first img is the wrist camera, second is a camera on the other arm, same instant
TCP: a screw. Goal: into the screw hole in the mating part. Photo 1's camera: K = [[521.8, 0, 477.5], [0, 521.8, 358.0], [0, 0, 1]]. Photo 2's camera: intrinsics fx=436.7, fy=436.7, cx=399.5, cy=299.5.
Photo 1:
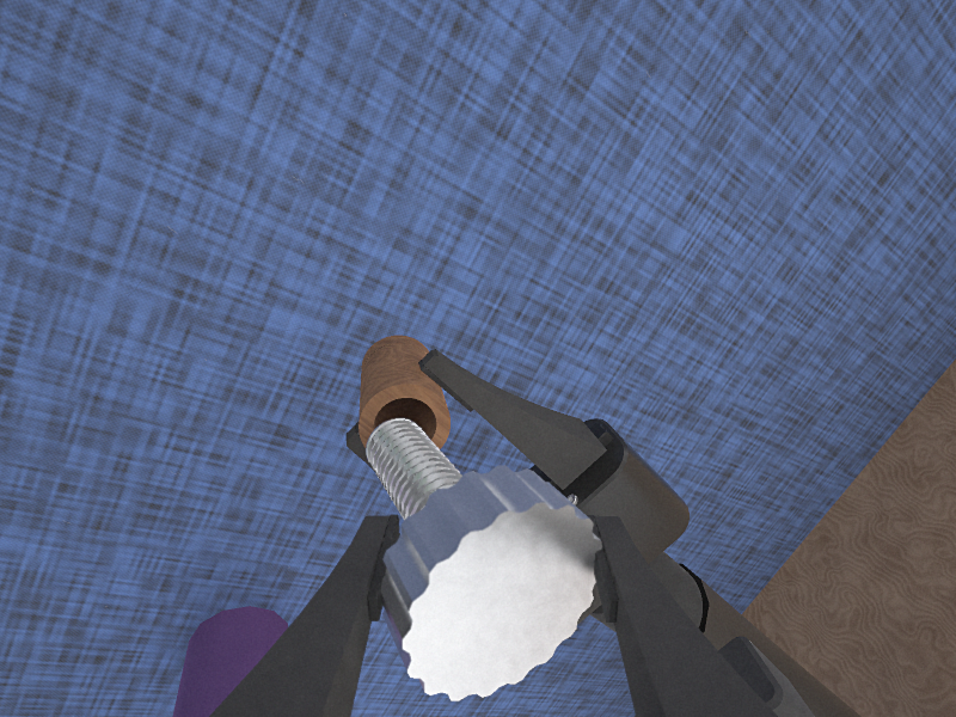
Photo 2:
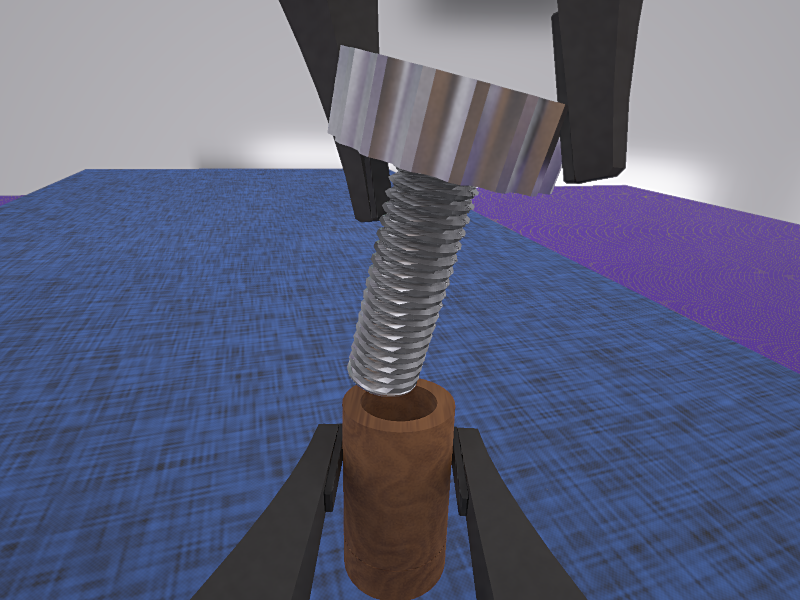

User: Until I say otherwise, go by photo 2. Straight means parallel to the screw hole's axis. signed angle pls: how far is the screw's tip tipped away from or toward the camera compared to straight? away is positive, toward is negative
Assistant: +12.1°
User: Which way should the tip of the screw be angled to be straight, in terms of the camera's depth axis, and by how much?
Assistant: Toward the camera, 12.1°
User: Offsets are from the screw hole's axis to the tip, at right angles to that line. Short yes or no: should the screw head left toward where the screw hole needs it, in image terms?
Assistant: No
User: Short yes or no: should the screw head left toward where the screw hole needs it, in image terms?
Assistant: No
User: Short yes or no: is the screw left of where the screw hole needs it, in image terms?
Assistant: Yes
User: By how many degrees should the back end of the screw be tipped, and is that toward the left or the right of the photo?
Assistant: 11.8°, toward the left.
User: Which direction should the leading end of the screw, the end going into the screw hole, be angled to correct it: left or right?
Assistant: right
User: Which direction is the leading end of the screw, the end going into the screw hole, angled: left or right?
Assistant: left
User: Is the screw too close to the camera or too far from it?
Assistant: Too far
